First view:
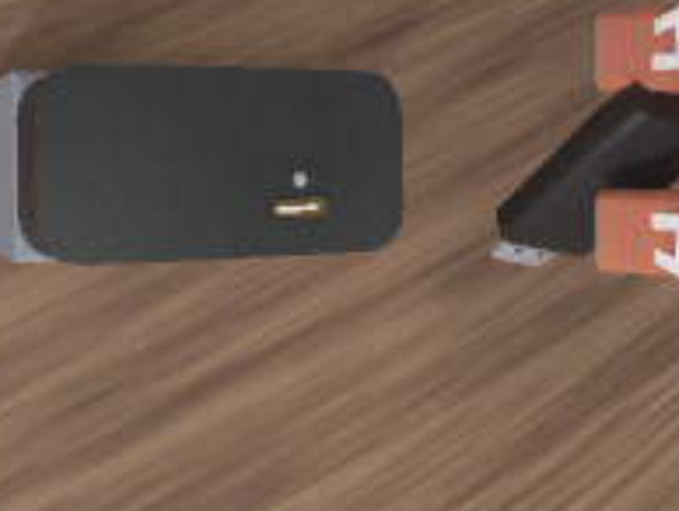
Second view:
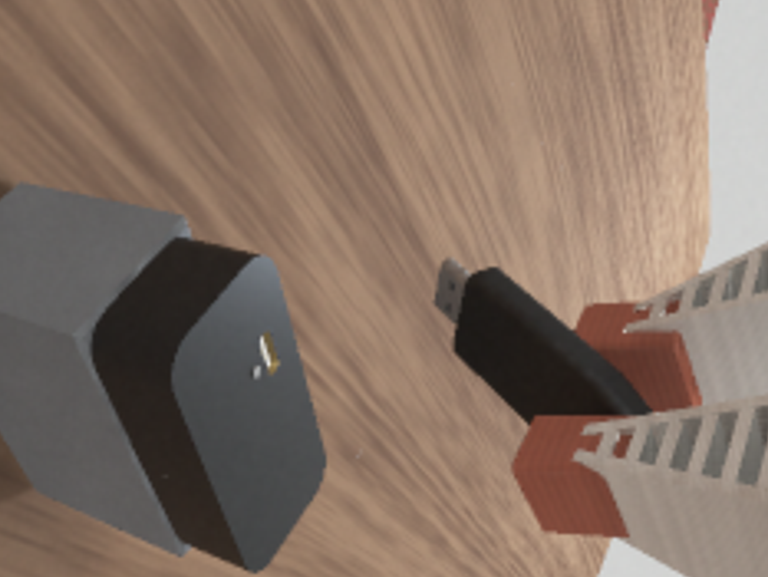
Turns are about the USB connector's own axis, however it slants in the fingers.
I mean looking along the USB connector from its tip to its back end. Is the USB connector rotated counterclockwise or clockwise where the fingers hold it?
Counterclockwise
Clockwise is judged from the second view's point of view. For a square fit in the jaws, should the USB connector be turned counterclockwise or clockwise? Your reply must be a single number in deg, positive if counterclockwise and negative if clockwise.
13
